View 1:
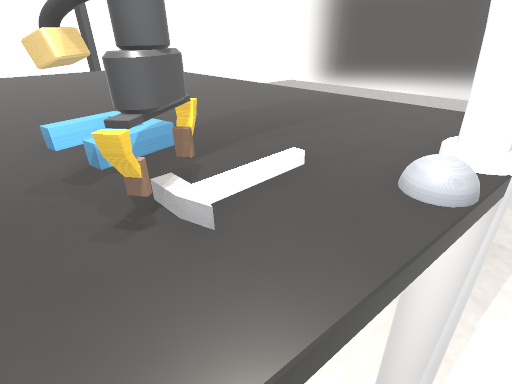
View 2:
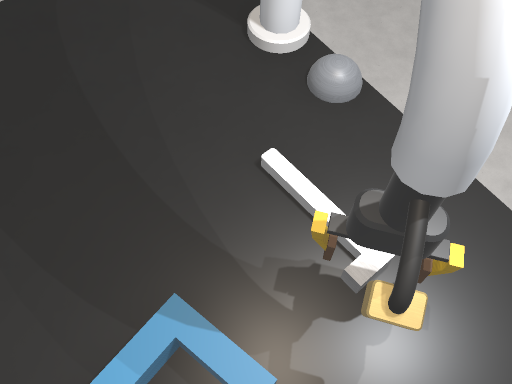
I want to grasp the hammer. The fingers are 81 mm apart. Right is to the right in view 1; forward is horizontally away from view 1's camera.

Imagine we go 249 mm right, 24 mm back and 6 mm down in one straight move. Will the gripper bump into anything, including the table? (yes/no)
yes
